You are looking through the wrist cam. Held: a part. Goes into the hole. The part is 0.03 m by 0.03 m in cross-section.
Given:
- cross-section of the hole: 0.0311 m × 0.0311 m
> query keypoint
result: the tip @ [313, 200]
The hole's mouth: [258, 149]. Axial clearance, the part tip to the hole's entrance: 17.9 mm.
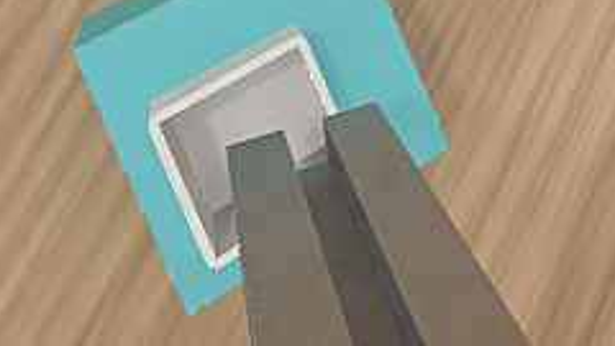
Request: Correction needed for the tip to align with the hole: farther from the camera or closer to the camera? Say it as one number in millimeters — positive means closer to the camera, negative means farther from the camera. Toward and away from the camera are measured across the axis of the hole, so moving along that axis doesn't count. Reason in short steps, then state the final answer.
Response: Tip at [313, 200], hole at [258, 149]
Gap along the axis ≈ 17.9 mm
Pushed straight in, it lands at [300, 162]
Its miss has a component of 30.7 px farther from the camera
Scale that way ≈ 4.65 px/mm
Offset = 30.7 / 4.65 = 6.6 mm
Answer: +6.6

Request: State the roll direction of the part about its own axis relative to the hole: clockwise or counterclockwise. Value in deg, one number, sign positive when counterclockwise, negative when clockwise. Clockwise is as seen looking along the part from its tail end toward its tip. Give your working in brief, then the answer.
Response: Across its tip, its midline runs from [235, 226] to [386, 176]
Matched to the hole, that would run from [241, 246] to [381, 157]
So it's rolled about 15° clockwise
Answer: -15

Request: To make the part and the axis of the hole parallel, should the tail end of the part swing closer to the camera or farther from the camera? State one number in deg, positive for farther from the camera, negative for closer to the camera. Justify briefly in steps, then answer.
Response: If it were straight, the part would be seen about 26° from end-on
It's seen about 25° from end-on
Its tail end leans 26 - 25 = 1° closer to the camera, so its tip points farther from the camera
Answer: +1

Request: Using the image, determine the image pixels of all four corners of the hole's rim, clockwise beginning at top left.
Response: [158, 123], [297, 45], [352, 173], [216, 258]

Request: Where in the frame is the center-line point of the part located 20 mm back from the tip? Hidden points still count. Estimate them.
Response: [329, 250]

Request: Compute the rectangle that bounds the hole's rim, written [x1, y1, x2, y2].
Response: [158, 45, 352, 258]

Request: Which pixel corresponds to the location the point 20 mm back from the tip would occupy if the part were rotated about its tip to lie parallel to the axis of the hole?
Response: [330, 252]

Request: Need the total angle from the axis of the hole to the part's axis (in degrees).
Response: 1

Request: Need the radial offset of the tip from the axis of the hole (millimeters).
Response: 10.0
